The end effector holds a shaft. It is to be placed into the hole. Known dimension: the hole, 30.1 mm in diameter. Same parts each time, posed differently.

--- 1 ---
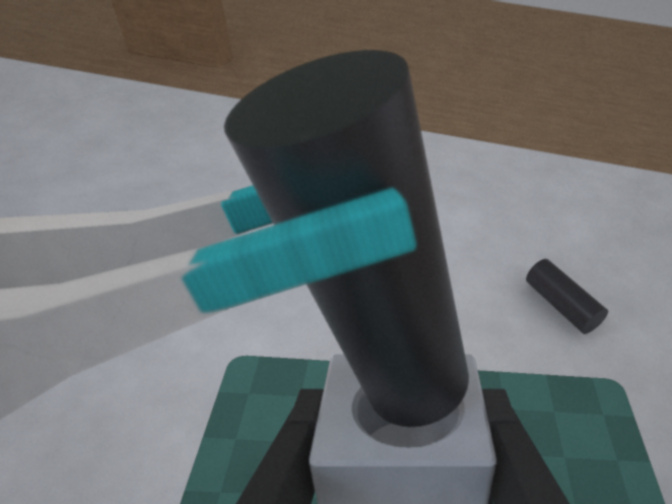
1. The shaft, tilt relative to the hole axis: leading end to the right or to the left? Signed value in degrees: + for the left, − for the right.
-13

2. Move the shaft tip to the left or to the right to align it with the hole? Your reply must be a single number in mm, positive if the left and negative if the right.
3

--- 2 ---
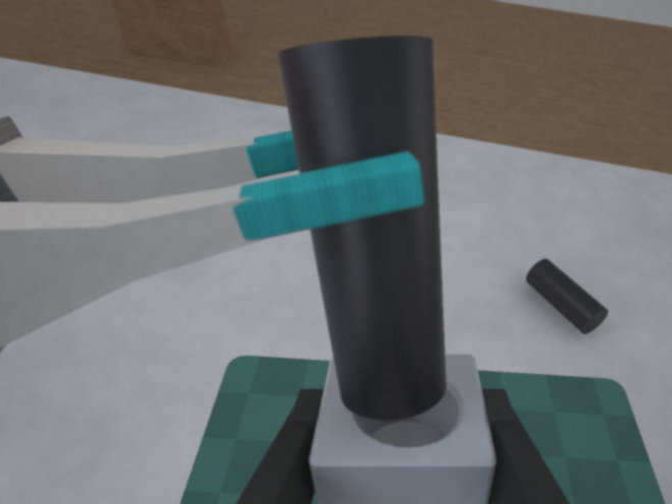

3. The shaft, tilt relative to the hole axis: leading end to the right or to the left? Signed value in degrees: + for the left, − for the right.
-5

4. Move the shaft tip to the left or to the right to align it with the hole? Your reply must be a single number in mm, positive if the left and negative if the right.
-4

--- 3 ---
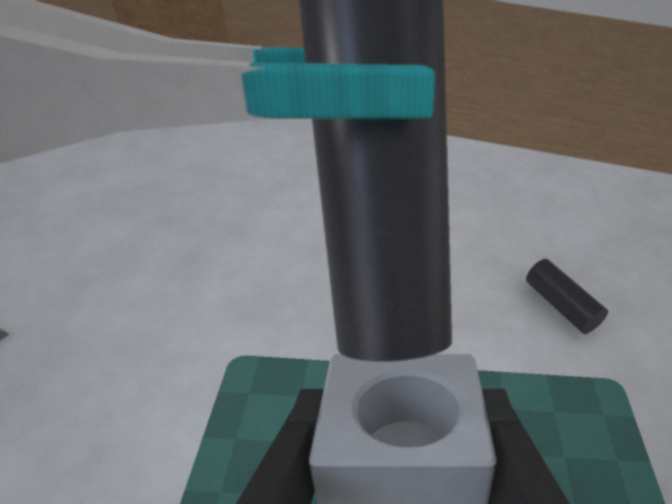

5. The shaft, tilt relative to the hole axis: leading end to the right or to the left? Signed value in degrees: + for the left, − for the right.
-3

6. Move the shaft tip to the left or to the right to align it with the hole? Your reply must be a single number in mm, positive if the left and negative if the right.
-4

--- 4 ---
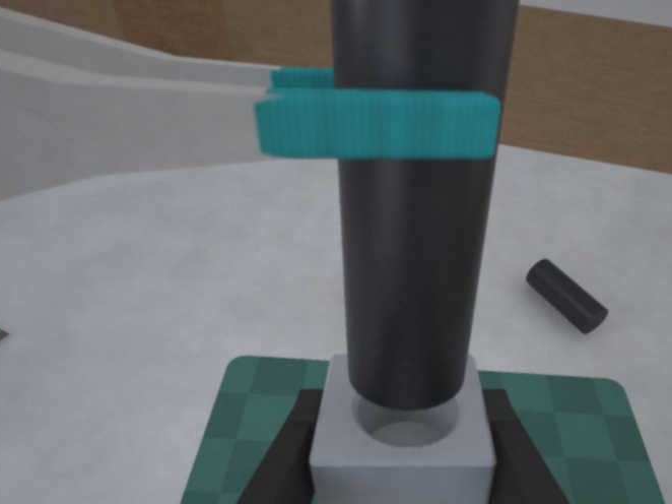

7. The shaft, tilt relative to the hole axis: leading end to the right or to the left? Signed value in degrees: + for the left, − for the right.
2

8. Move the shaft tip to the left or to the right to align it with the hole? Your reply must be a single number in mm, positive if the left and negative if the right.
-1

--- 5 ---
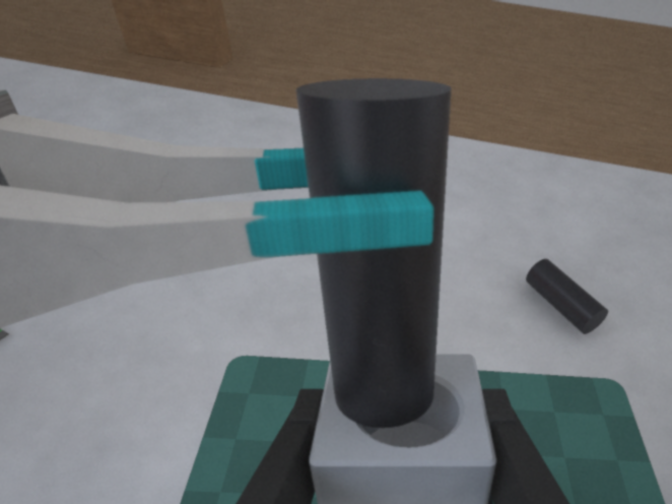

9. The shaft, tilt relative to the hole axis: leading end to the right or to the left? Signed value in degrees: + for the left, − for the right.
0

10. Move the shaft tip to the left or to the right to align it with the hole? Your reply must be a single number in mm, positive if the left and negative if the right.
-7

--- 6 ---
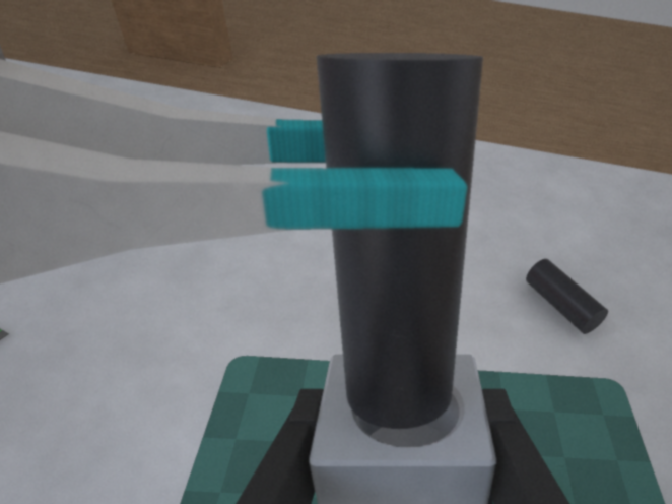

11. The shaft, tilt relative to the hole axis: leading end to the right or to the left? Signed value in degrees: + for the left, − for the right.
0

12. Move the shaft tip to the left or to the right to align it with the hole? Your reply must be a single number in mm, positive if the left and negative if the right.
-3

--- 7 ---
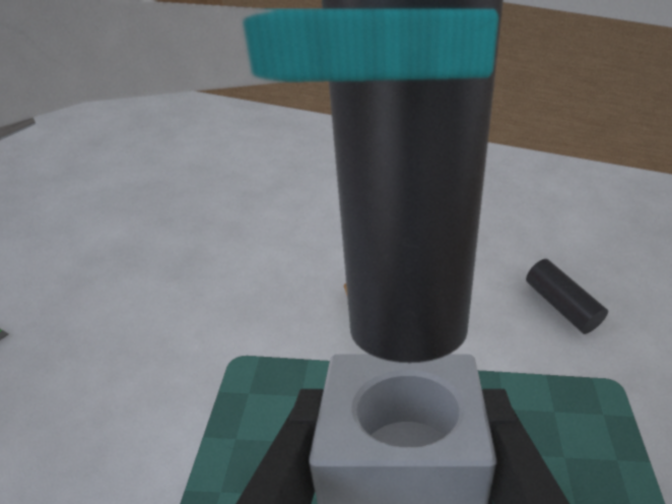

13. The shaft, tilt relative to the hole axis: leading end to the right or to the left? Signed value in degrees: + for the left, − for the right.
0

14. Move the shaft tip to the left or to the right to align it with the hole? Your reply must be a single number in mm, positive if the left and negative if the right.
0

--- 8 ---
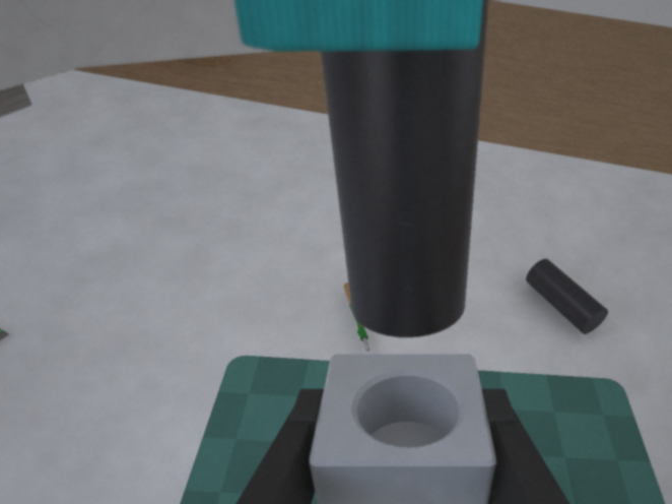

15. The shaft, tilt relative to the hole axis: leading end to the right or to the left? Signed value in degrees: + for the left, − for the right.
-1

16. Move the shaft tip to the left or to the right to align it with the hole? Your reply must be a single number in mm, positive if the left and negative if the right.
0
